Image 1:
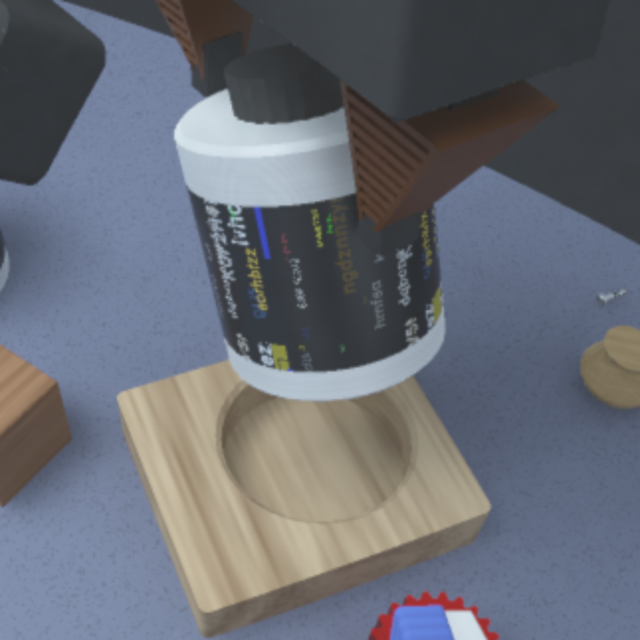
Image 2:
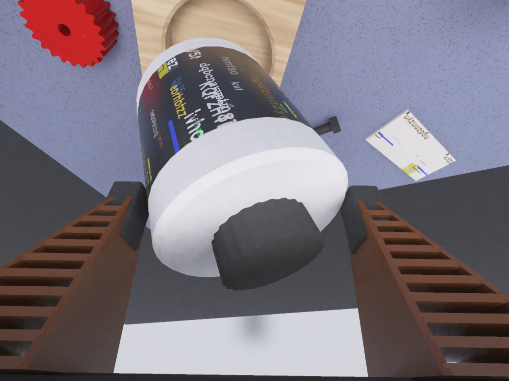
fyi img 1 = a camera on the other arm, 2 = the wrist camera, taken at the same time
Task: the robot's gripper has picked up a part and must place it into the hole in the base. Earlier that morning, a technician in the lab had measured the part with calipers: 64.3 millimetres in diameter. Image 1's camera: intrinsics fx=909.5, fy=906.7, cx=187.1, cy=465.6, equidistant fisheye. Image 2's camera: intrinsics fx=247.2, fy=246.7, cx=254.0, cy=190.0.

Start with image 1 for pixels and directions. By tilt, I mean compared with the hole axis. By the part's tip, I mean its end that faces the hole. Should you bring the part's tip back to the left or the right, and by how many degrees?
The left, 14°

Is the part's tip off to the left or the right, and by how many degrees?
The right, 14°

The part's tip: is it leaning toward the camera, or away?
toward

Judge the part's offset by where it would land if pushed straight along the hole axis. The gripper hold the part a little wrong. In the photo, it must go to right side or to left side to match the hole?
Left side

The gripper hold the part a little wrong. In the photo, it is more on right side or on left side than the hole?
Right side
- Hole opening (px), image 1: (317, 434)
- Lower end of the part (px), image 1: (336, 340)
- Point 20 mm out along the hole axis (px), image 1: (322, 399)
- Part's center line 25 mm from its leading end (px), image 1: (324, 266)
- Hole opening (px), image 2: (219, 60)
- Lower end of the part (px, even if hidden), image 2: (207, 108)
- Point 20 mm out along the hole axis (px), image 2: (215, 76)
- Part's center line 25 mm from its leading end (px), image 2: (220, 138)
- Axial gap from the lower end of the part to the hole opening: 49.2 mm
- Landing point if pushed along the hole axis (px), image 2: (217, 62)
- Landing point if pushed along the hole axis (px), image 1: (323, 434)

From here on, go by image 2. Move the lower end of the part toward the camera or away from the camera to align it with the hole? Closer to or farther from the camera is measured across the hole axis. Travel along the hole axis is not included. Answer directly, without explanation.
Toward

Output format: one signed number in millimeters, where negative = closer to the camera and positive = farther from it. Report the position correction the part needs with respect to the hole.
-1.8

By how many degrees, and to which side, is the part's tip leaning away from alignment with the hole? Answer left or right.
19 degrees, left

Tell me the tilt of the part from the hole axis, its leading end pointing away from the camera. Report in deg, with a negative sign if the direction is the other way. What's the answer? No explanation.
7

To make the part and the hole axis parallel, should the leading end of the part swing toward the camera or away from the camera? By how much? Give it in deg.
7 degrees toward
